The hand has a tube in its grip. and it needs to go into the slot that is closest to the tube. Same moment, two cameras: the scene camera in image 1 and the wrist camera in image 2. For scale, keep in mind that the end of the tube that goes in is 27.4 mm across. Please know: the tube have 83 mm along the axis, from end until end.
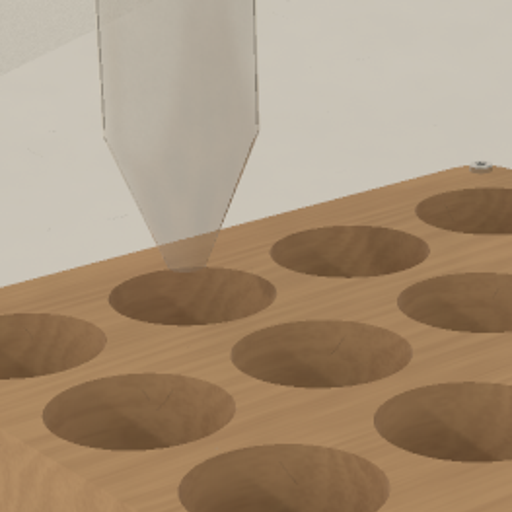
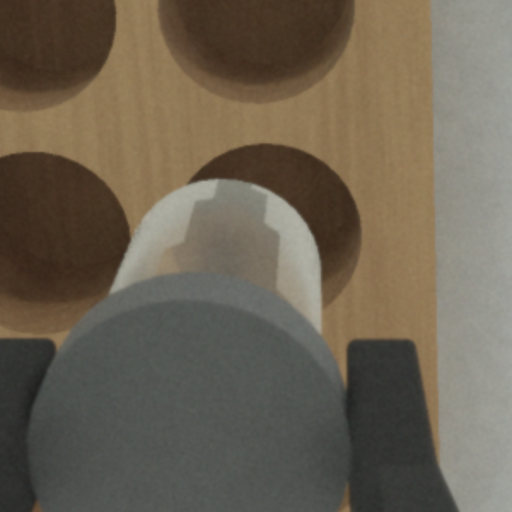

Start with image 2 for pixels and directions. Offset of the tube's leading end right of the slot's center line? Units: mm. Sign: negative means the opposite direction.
-5.6

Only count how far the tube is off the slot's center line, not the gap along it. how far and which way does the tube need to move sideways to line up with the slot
5.6 mm right

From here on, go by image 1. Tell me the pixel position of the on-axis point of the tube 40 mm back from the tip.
[177, 43]

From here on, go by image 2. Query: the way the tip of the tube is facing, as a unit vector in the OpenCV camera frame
[0.00, -0.22, 0.98]

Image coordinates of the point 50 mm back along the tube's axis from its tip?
[211, 337]

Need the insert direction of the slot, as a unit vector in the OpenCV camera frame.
[0.00, -0.22, 0.98]

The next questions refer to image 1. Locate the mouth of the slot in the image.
[192, 295]

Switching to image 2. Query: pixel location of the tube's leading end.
[232, 224]

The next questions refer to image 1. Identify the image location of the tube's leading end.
[186, 265]

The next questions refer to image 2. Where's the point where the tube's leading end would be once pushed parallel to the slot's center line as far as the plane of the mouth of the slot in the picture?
[235, 211]

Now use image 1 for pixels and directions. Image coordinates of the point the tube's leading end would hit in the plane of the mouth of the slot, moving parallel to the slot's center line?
[188, 307]

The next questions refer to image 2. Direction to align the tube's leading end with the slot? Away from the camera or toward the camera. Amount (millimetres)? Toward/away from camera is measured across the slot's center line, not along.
away, 3.5 mm

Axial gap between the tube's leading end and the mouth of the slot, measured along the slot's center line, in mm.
8.0 mm

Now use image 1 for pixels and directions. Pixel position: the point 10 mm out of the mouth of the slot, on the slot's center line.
[190, 243]

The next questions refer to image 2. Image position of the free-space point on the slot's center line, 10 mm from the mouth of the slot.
[264, 254]

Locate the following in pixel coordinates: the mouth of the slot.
[266, 236]

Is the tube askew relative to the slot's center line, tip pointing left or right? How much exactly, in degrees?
0°

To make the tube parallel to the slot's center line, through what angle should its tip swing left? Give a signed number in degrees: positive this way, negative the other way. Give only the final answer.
0

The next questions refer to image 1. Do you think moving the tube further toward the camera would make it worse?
Yes

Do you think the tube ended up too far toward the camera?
Yes
